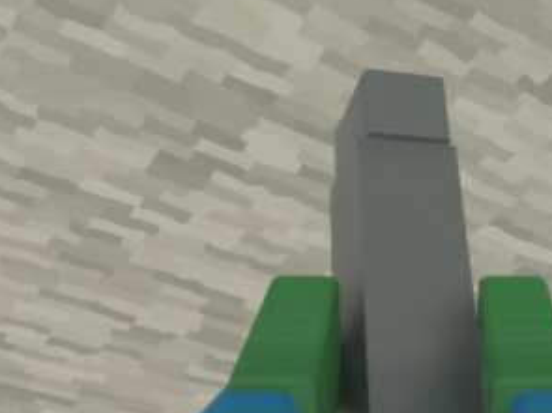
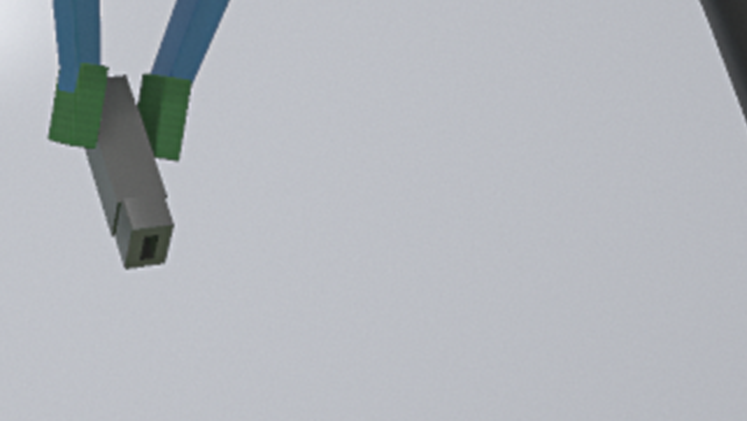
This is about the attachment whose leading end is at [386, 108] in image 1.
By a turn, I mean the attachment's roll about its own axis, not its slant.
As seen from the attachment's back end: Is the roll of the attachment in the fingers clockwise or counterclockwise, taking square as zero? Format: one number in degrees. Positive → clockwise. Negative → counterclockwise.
18.7

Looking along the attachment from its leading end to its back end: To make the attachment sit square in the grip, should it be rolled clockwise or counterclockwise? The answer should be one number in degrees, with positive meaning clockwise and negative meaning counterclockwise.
18.7

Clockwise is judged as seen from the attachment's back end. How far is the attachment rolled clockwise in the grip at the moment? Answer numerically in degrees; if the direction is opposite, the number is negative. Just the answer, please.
18.7
